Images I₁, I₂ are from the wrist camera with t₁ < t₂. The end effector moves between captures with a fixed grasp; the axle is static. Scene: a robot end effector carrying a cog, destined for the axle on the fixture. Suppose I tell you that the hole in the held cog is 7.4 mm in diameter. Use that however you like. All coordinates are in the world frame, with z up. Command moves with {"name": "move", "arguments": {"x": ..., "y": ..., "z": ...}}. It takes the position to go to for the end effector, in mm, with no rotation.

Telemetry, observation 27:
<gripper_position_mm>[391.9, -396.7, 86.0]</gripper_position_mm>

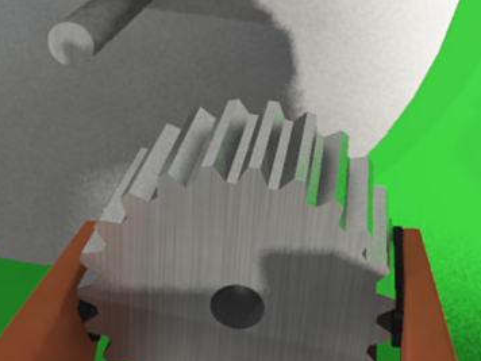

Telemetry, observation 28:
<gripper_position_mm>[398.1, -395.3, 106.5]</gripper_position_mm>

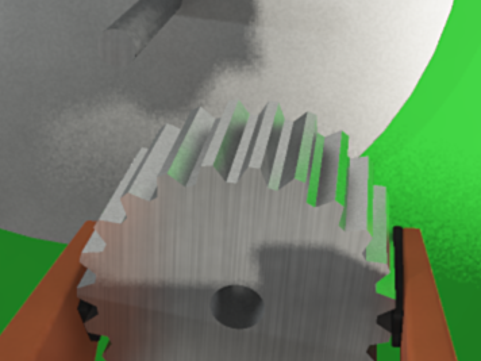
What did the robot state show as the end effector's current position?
[398.1, -395.3, 106.5]
